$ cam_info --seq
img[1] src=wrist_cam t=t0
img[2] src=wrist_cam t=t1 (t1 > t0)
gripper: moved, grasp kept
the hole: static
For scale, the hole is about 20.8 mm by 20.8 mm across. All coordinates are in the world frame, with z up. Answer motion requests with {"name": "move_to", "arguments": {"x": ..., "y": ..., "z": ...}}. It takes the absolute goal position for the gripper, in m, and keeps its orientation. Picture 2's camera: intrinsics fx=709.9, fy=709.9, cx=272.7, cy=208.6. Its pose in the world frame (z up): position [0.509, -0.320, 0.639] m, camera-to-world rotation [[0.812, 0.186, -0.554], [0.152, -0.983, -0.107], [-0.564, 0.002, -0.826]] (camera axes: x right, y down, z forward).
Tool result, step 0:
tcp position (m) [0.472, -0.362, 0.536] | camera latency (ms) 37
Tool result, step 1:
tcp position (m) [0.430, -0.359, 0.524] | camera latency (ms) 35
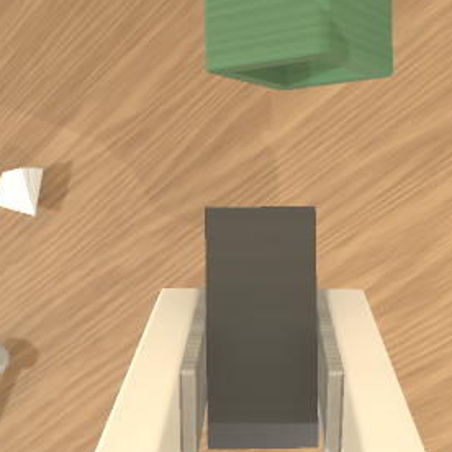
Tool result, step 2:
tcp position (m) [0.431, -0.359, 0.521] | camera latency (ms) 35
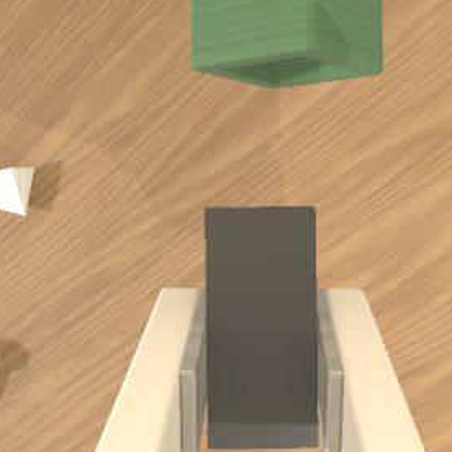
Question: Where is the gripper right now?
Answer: [0.431, -0.359, 0.521]

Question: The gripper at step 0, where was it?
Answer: [0.472, -0.362, 0.536]
